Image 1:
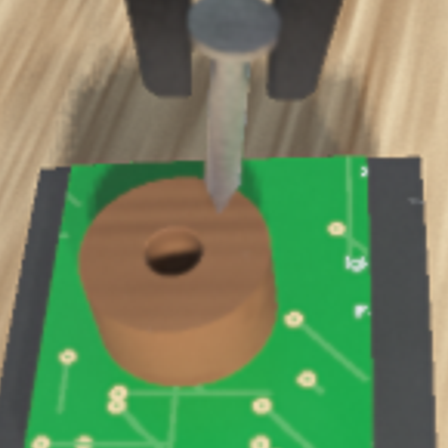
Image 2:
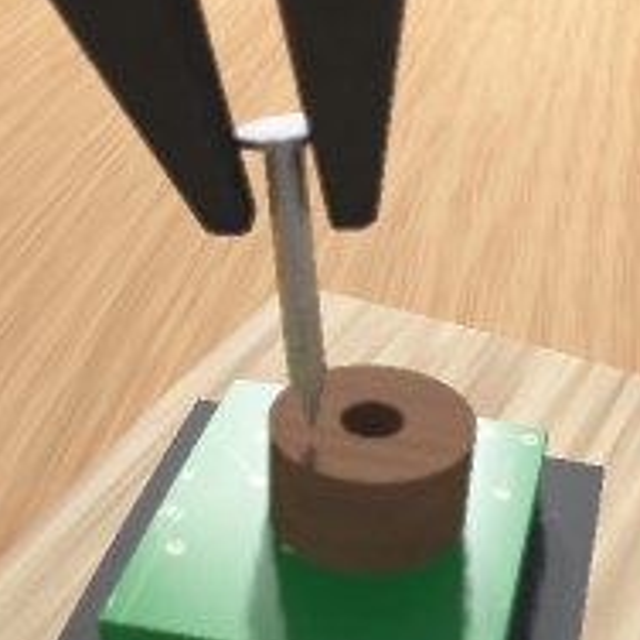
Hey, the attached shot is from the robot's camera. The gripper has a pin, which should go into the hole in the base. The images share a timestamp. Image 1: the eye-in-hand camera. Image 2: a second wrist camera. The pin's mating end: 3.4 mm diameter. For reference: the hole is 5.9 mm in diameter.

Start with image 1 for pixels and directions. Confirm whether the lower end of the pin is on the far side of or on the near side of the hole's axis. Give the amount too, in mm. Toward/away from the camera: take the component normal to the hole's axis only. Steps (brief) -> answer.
Image 1: lower end at (219, 210), hole at (173, 251)
Image 2: lower end at (313, 425), hole at (372, 419)
Let g be the gap along the axis, d the offset away from image 1's camera, and s the offset to the right in image 1
s ≈ 5.4 mm
In image 1 it looks 2.9 mm out along the axis: 0.62 g + 0.78 d - 0.03 s = 2.9
In image 2 it looks -0.8 mm out along the axis: 0.83 g - 0.55 d - 0.02 s = -0.8
Solving: g = 1.2 mm, d = 3.0 mm
Answer: Far side, 3.0 mm
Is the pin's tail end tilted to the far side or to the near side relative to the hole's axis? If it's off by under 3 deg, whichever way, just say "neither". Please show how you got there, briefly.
Lower end at (219, 210)
20 mm back along its center line: (229, 79)
If it were straight, that would be at (194, 68)
The difference has a component of 16.1 px to the near side
At about 7.81 px/mm, that's 16.1 / 7.81 = 2.1 mm
Its tail end leans asin(2.1 / 20) = 6° that way, so its lower end points to the far side
Answer: Near side
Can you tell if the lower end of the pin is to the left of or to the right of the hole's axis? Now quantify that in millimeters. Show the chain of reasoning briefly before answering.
Lower end at (219, 210), hole at (173, 251)
Gap along the axis ≈ 1.1 mm
Pushed straight in, it lands at (220, 217)
Its miss has a component of 53.1 px right
Scale that way ≈ 9.89 px/mm
Offset = 53.1 / 9.89 = 5.4 mm
Answer: Right, 5.4 mm
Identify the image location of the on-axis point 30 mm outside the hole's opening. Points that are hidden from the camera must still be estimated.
(120, 27)
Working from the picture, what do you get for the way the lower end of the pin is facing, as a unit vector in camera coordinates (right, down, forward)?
[-0.02, 0.48, 0.88]
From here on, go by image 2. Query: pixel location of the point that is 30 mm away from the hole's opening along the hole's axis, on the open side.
(399, 109)
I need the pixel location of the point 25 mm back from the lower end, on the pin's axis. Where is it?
(285, 154)
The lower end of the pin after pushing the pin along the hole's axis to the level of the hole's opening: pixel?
(313, 436)
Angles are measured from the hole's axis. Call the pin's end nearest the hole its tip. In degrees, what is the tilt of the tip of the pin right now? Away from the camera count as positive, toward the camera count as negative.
-6°
